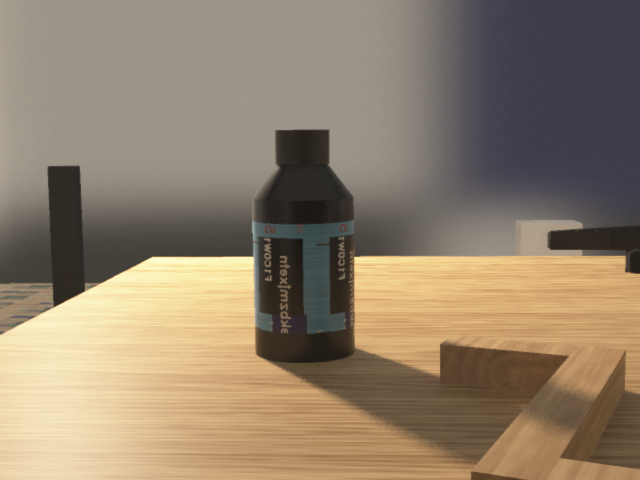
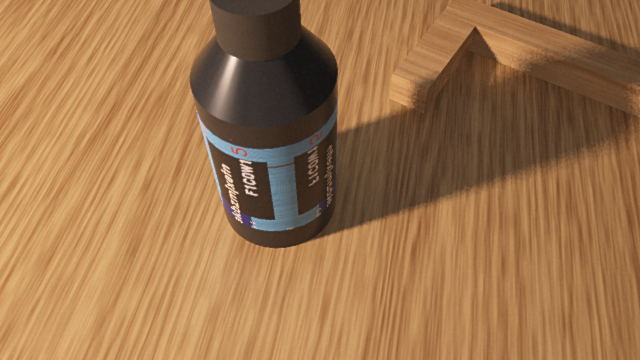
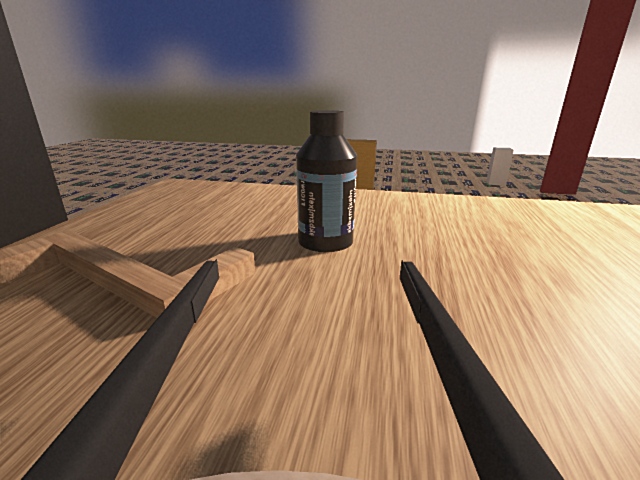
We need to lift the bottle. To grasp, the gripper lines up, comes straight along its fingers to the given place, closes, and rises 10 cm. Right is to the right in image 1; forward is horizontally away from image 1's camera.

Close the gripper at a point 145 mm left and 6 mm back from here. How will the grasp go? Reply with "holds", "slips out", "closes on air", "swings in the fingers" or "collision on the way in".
holds
